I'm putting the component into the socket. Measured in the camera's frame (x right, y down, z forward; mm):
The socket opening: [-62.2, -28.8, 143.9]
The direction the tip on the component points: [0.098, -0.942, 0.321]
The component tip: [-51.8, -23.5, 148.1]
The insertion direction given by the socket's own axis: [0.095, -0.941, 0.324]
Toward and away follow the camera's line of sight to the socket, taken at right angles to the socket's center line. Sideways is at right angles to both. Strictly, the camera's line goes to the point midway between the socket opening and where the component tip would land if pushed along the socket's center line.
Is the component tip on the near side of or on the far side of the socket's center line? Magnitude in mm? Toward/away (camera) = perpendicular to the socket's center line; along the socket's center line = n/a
0.4 mm to the far side
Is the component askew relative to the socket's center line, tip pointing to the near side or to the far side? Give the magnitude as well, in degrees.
0°
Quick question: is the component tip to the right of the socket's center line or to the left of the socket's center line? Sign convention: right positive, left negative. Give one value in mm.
12.1
